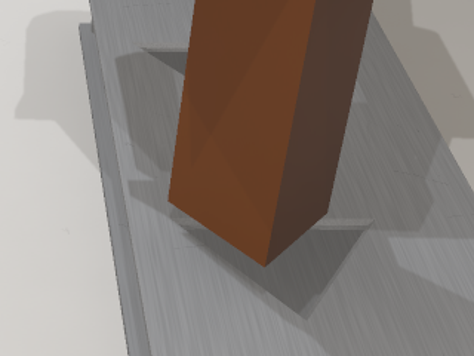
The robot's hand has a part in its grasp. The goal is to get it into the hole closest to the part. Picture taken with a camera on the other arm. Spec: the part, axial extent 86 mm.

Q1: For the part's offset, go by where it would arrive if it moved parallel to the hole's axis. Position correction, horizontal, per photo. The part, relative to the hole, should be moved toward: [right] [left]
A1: Right
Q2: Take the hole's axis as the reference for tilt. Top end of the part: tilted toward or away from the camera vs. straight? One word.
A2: away
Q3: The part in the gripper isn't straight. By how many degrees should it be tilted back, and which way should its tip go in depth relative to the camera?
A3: 7°, tip away from the camera
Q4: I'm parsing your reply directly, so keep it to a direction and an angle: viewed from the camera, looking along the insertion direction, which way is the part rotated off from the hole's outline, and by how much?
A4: clockwise 3°
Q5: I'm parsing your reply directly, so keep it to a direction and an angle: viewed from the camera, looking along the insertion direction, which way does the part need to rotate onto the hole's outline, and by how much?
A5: counterclockwise 3°
